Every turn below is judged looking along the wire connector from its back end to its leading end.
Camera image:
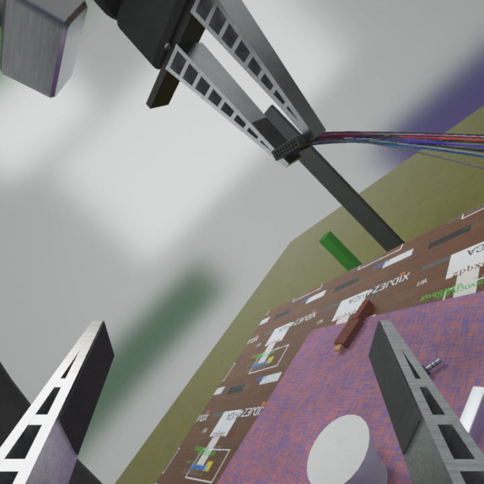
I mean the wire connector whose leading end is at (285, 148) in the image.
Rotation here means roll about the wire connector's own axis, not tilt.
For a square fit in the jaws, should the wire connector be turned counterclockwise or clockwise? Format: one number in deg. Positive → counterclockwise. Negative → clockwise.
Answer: -15
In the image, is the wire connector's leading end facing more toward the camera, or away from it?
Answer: toward
